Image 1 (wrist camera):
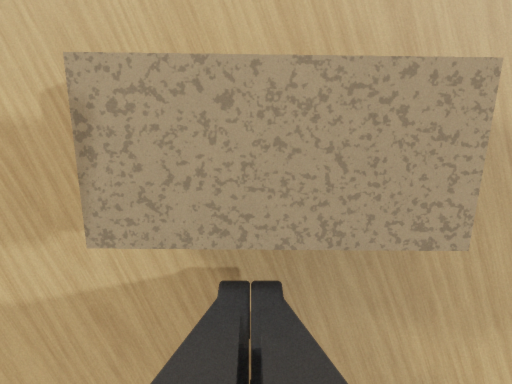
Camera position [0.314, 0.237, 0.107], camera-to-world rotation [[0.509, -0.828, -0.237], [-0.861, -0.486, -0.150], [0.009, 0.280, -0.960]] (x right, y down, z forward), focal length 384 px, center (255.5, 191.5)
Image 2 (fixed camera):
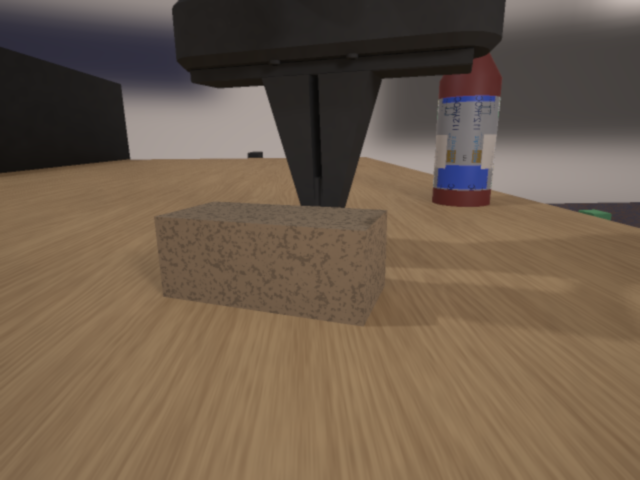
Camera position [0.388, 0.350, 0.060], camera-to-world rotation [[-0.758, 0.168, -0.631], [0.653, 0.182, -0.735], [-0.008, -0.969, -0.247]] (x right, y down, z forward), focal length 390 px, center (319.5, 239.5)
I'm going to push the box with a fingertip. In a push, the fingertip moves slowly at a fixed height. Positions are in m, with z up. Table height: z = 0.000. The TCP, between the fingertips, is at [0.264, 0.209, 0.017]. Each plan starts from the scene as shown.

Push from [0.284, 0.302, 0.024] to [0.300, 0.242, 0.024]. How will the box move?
It slides along with almost no turn.

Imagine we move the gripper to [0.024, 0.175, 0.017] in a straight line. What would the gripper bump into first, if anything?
The bottle

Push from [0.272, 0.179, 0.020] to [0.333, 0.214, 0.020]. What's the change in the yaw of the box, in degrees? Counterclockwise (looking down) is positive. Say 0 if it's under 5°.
50

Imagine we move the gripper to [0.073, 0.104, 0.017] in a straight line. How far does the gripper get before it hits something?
About 0.178 m

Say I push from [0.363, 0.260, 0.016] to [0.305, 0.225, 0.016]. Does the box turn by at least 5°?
No

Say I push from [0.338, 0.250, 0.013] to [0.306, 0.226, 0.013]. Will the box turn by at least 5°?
No

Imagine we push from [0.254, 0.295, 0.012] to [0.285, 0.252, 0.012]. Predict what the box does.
It slides along with almost no turn.

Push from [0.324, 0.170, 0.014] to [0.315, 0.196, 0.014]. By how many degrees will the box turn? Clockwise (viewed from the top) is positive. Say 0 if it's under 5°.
0

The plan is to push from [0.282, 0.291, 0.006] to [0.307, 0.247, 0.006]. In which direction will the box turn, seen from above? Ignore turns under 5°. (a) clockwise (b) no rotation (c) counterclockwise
a

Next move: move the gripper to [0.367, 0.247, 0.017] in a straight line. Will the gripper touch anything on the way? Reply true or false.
true

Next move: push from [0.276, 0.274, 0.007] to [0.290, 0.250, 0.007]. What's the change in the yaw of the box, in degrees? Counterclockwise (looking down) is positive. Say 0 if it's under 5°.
0

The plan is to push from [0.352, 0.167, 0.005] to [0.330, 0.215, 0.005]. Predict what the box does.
It slides, and turns counterclockwise by about 10° (seen from above).

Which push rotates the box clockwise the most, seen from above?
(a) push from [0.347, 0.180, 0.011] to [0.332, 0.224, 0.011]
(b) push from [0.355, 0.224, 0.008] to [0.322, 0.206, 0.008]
(b)
